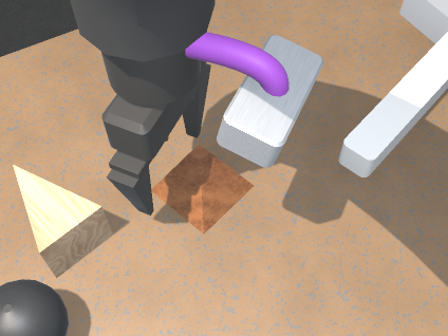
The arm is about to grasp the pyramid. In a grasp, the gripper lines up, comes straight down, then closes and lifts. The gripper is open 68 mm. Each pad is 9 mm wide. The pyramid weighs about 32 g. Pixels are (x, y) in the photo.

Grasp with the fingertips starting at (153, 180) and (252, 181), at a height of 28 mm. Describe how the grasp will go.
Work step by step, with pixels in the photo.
Way in: clear.
The fingers overlap it by 15 mm from their tips.
They meet a corner or a slope.
That's too steep for friction to hold.
Answer: It slips out as the fingers close.
